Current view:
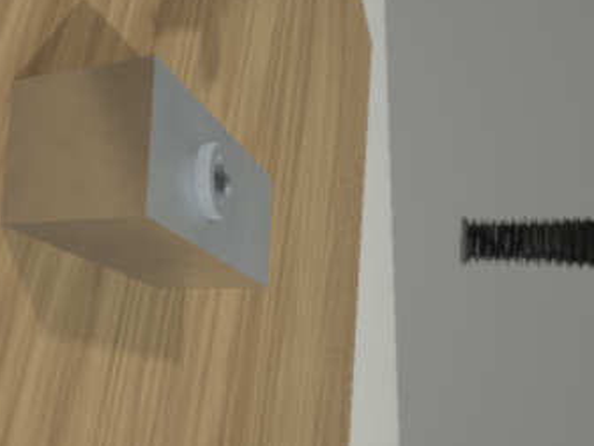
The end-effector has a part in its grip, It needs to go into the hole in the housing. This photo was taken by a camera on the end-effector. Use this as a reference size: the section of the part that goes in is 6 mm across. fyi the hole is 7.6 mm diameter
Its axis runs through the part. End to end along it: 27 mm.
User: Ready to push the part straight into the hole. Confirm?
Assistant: Not yet. Tilt the part's back end 2.7 degrees up in the image, pivoting on its tip. Shift the part 1.1 cm up in the image and 2.6 cm away from the camera. Then push it straight in.
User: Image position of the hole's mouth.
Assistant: x=222, y=180
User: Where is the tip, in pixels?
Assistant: x=461, y=241
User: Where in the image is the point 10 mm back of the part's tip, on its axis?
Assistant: x=566, y=242
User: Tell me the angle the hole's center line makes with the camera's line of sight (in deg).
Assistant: 72.1 degrees
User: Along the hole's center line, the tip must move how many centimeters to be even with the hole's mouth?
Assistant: 3.7 cm
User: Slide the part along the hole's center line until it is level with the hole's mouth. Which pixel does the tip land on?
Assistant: x=168, y=249
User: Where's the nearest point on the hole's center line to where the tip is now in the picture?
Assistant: x=466, y=160
